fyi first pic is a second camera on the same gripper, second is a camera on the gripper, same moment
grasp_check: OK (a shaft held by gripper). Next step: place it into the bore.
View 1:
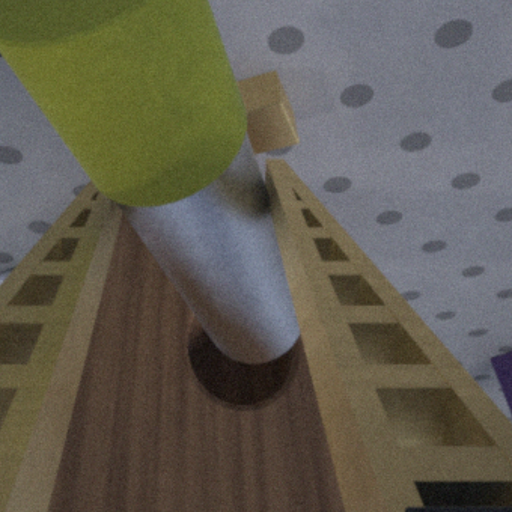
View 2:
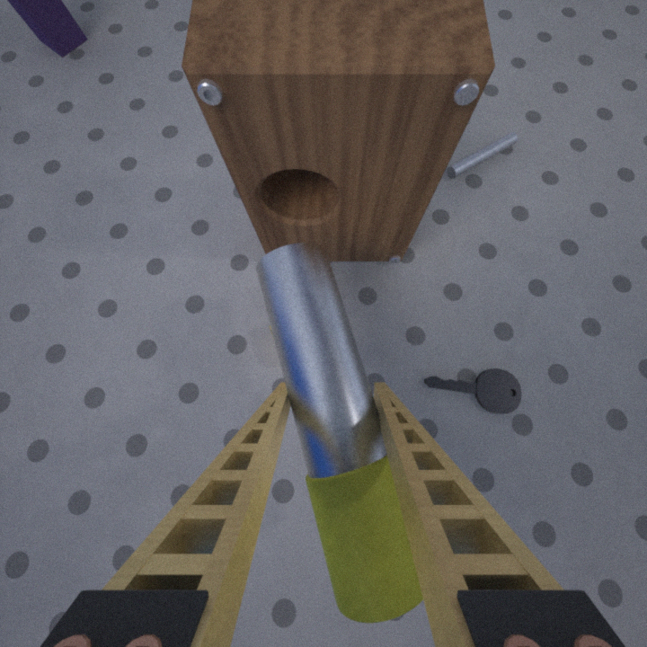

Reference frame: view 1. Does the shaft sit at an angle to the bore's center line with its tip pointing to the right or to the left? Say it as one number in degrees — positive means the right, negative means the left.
16

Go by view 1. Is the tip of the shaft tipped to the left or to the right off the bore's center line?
Right

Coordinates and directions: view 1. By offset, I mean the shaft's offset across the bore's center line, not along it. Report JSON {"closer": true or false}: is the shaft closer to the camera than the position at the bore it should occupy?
{"closer": true}

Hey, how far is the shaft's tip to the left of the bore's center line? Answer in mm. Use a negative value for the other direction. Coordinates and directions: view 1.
-2.4

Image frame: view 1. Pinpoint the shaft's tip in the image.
(253, 306)

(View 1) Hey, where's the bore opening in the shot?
(240, 341)

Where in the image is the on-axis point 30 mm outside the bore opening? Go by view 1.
(246, 299)

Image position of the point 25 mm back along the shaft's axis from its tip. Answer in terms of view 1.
(232, 264)

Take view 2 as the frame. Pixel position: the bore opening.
(300, 201)

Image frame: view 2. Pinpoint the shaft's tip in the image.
(292, 262)

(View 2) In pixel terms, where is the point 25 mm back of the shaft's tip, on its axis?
(309, 321)

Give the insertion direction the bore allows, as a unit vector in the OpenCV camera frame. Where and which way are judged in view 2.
[0.00, -0.97, 0.26]

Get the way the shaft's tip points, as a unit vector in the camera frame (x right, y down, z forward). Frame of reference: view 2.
[-0.29, -0.93, 0.25]

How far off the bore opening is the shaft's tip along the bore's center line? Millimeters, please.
29.4 mm

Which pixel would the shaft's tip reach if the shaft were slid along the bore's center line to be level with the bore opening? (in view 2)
(294, 198)

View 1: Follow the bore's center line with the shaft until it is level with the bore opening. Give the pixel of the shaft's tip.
(247, 347)
